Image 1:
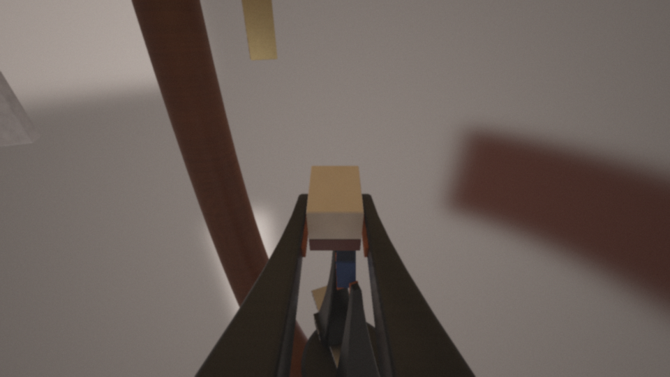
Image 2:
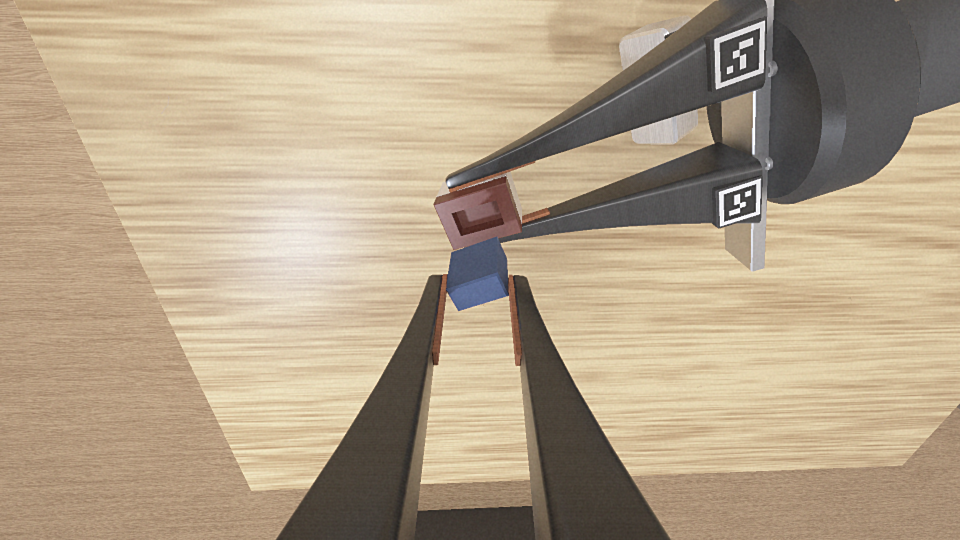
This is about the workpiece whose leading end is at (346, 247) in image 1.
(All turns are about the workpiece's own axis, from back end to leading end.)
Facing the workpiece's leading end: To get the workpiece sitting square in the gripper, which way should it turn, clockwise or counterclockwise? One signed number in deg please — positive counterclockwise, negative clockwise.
24
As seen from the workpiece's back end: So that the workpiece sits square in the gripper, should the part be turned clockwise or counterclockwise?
Clockwise
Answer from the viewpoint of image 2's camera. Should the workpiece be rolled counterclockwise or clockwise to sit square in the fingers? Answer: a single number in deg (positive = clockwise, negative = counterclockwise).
24
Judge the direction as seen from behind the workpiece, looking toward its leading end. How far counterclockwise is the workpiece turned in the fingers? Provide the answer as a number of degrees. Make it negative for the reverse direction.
24
